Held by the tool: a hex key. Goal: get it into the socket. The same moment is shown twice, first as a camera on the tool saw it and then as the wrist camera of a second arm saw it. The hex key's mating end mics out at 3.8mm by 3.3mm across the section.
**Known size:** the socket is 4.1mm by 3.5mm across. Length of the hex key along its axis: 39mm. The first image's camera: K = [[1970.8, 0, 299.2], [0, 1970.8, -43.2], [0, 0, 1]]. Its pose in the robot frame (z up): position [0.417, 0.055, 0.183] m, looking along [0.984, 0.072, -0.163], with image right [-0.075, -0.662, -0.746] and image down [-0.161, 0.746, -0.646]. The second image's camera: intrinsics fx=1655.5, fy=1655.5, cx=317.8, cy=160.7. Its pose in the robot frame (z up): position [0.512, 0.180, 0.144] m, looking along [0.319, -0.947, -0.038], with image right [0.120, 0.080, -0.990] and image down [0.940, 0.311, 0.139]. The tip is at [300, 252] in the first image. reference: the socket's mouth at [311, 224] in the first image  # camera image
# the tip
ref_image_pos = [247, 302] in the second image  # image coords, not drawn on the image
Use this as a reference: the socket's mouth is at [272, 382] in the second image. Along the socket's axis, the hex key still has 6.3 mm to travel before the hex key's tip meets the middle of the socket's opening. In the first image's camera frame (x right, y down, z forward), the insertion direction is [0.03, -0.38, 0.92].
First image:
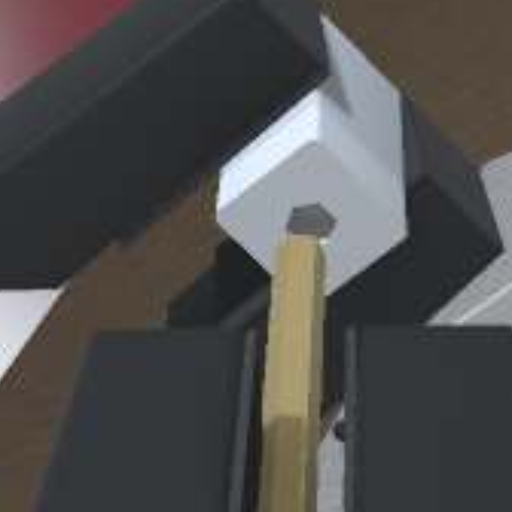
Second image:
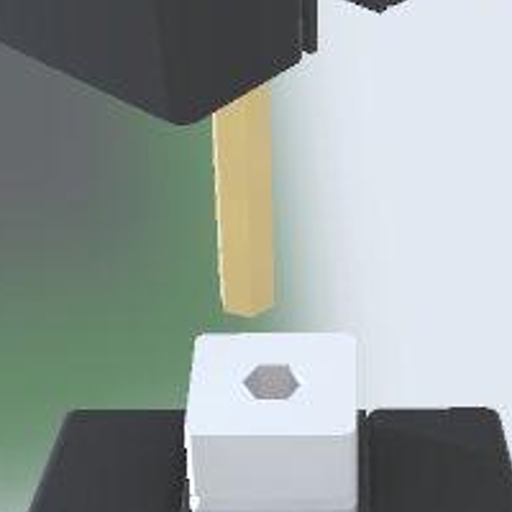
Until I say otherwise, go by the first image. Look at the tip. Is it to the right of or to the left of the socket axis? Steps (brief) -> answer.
Tip at [300, 252], socket at [311, 224]
Gap along the axis ≈ 6.3 mm
Pushed straight in, it lands at [302, 209]
Its miss has a component of 9.1 px to the left
Scale that way ≈ 13.15 px/mm
Offset = 9.1 / 13.15 = 0.7 mm
So: Left
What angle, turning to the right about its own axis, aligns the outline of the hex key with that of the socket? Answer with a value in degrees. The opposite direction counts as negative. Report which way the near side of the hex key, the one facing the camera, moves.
-18
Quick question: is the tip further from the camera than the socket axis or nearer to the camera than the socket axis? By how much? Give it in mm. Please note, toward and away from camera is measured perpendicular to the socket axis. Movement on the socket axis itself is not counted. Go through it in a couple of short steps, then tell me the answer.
The first image: tip at [300, 252], socket at [311, 224]
The second image: tip at [247, 302], socket at [272, 382]
Let g be the gap along the axis, d the offset away from the first image's camera, and s the offset to the right in the first image
s ≈ -0.7 mm
In the first image it looks 2.0 mm out along the axis: 0.5 g + 0.86 d = 2.0
In the second image it looks 5.2 mm out along the axis: 0.77 g - 0.47 d + 0.43 s = 5.2
Solving: g = 6.3 mm, d = -1.3 mm
So: Nearer, 1.3 mm
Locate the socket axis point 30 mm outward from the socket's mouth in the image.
[300, 470]
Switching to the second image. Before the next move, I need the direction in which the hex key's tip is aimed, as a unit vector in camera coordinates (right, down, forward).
[0.01, 0.84, 0.55]
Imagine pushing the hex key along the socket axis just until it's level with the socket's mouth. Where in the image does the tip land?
[251, 378]
